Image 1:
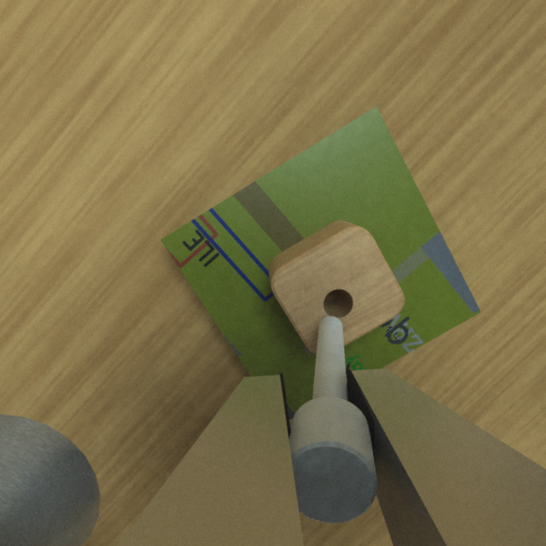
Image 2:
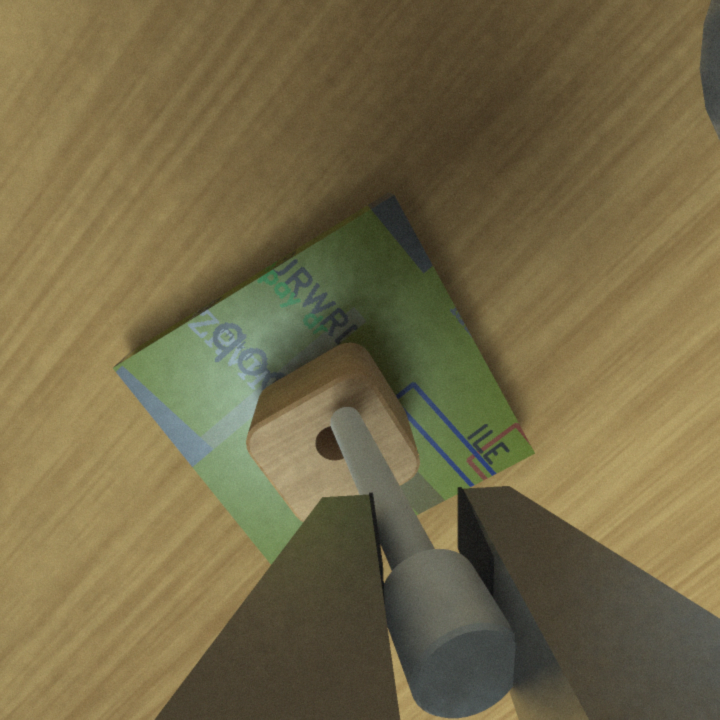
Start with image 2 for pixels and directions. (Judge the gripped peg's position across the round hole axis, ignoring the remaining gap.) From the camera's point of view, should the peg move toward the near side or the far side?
Toward the far side.
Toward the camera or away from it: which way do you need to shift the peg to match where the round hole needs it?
Away
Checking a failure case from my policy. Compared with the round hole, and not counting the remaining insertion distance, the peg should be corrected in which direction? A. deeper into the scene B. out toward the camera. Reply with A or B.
A
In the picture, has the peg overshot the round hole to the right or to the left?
It has overshot to the right.
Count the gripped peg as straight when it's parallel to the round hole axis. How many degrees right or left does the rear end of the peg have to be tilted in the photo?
10° left.
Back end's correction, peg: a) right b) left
b
